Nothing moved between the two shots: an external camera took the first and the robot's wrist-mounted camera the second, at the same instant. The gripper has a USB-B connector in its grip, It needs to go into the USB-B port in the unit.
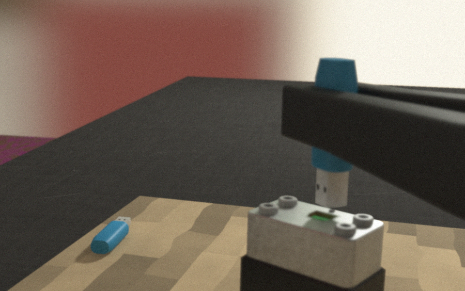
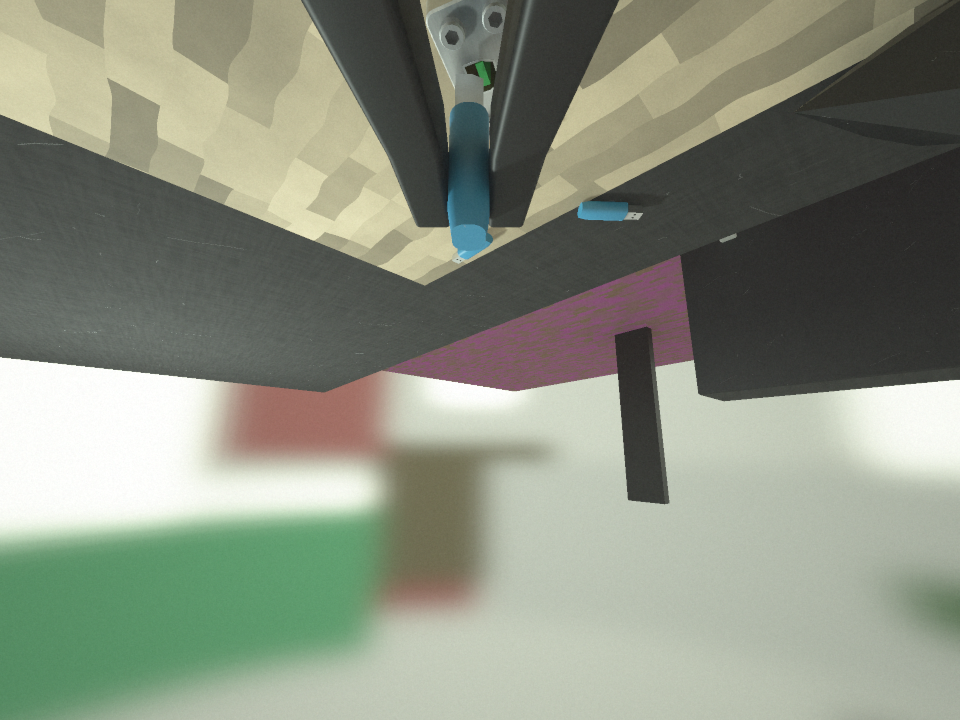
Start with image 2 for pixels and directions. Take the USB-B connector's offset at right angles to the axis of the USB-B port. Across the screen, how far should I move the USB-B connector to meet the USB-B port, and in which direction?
3.6 mm to the right

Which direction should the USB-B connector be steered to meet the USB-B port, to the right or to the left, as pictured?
It should be steered to the right.

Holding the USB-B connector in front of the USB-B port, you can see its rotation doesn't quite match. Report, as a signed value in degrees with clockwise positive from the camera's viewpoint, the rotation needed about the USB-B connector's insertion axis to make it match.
-20.2 degrees

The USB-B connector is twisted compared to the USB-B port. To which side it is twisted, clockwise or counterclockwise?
Clockwise

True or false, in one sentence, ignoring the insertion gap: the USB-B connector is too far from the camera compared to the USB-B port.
True, it is too far from the camera.

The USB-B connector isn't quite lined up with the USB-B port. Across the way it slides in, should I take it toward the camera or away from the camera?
toward
